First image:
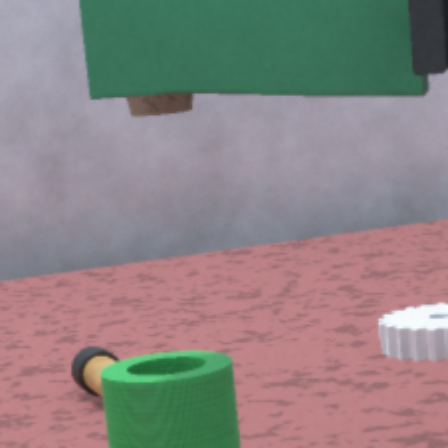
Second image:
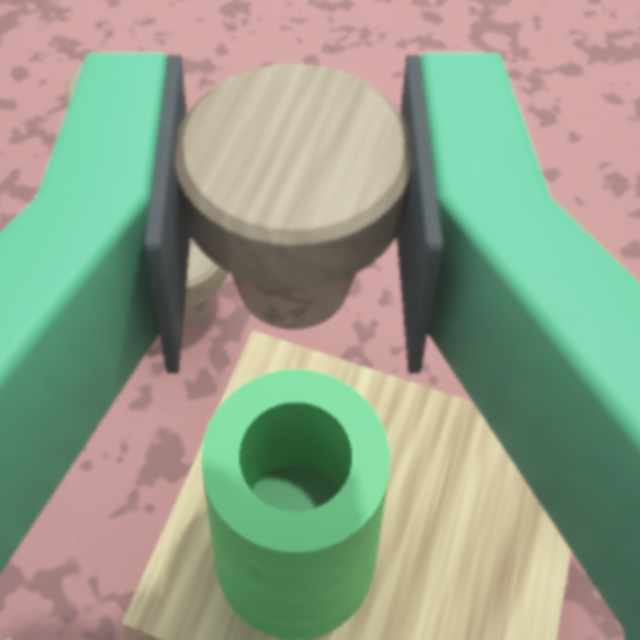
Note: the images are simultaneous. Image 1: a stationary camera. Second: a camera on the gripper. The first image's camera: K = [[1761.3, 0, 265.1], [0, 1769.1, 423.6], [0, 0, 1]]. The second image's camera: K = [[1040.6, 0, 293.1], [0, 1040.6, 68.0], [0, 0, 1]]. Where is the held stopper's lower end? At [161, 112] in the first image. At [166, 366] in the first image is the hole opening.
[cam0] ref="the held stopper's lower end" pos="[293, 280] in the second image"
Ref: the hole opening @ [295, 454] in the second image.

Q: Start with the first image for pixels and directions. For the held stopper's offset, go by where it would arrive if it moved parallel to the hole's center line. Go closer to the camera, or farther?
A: Farther.
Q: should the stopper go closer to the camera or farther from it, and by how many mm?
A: farther from the camera, 1.5 mm
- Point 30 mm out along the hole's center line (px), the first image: [152, 234]
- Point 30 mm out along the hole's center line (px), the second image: [295, 357]
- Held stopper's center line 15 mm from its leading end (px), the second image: [293, 201]
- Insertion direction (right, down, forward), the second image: [0.00, 0.71, 0.70]
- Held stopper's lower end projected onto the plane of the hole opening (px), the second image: [293, 486]
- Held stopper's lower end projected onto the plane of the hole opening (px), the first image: [187, 365]
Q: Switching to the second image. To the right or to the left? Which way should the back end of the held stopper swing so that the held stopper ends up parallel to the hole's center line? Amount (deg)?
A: 0.0°
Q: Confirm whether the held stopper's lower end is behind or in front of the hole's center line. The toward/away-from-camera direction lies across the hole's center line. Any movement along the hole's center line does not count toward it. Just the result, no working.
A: In front
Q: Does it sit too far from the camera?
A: No.
